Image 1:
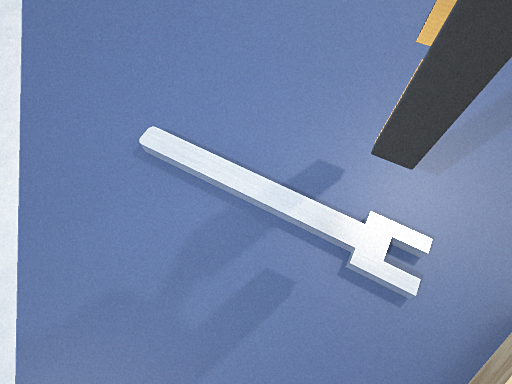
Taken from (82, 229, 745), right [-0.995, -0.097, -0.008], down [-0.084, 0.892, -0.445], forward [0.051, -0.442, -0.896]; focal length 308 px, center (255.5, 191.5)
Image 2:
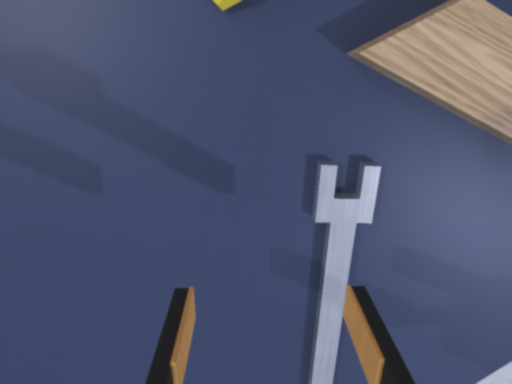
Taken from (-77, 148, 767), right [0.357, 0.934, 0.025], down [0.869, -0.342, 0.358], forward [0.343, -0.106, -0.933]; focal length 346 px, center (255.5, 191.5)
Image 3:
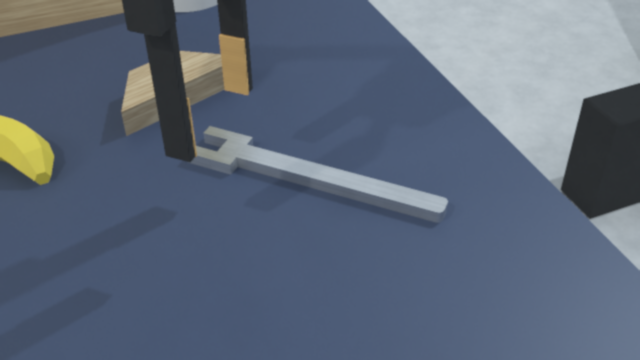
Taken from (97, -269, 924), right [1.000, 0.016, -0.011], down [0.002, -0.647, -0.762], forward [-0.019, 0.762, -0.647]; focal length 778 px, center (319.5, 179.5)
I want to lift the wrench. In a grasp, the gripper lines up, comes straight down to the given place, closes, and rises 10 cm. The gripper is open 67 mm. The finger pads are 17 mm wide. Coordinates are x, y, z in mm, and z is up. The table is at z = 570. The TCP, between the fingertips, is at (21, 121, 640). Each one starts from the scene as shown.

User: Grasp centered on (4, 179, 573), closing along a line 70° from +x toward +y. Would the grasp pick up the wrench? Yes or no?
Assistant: Yes

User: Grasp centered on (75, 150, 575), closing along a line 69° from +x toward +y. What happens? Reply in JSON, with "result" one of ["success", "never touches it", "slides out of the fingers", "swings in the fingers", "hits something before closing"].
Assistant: {"result": "success"}

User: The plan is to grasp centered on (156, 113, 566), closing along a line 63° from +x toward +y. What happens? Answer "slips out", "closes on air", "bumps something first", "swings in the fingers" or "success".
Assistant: bumps something first

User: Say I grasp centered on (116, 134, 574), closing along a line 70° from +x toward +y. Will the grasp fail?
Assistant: No

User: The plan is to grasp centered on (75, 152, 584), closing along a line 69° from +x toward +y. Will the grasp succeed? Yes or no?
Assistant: No

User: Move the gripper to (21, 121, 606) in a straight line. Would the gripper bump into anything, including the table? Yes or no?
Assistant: No

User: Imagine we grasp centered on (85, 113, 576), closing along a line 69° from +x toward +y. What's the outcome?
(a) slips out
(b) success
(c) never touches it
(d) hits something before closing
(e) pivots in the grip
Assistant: d

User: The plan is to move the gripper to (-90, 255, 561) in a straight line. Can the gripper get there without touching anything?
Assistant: No

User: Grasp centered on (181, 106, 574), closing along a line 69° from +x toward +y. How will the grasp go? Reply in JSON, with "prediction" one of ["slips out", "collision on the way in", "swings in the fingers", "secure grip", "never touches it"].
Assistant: {"prediction": "never touches it"}

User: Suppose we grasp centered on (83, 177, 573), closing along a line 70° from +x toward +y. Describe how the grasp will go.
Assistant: A finger hits the wrench on the way in.
